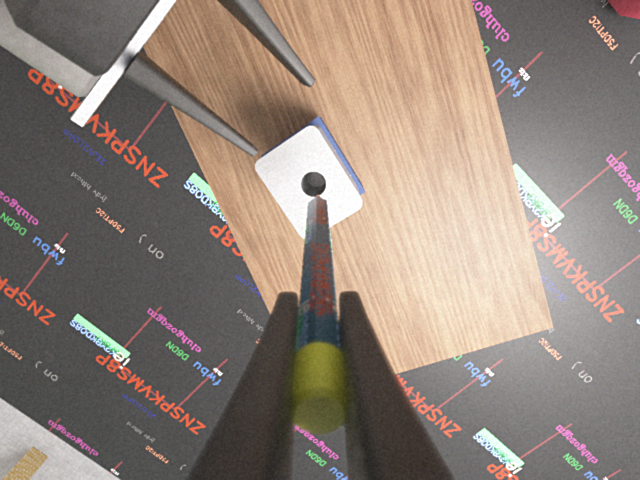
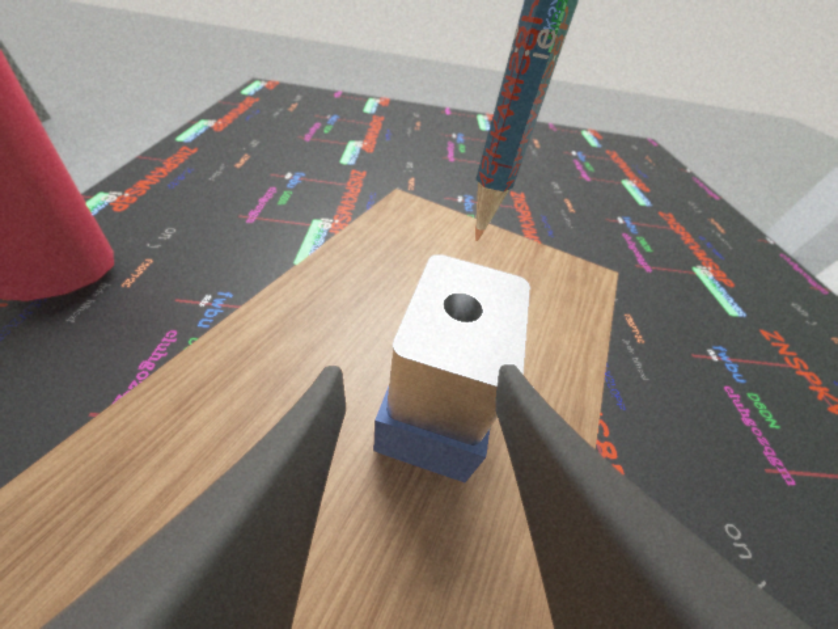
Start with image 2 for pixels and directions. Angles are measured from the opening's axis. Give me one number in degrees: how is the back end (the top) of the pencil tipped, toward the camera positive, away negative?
-5°
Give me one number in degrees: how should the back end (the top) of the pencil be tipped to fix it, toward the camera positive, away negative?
+5°
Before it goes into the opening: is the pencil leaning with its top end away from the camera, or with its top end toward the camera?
away
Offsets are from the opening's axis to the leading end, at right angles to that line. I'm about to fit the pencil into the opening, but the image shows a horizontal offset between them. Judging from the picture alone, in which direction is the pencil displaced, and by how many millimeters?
Left, 2.5 mm.
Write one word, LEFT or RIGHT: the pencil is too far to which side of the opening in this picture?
LEFT
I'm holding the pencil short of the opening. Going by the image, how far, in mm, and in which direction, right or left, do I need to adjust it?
2.5 mm, right
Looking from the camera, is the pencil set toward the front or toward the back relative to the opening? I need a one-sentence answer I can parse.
It is set toward the back.
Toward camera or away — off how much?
3.4 mm away from the camera.
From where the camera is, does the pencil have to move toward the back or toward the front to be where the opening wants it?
front
